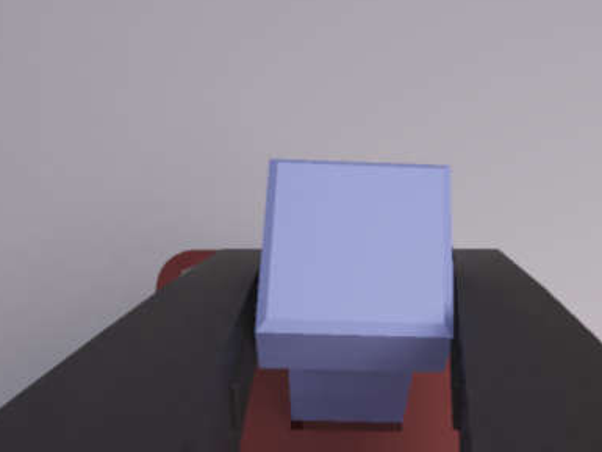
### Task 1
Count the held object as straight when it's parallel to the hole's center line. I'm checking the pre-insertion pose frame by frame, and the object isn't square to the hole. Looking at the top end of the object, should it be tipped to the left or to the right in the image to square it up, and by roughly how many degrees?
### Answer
To the left, about 4°
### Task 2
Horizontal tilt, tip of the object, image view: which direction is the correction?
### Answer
Right
